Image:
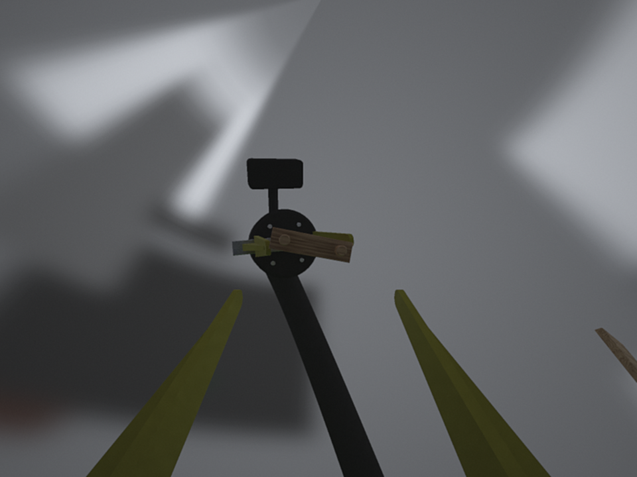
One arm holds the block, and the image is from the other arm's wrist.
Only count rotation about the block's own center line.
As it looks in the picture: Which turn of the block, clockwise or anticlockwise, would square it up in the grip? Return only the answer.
anticlockwise
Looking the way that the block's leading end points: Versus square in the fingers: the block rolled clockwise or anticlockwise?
anticlockwise
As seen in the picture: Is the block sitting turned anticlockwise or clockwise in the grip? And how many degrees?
16° clockwise
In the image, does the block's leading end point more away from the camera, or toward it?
toward
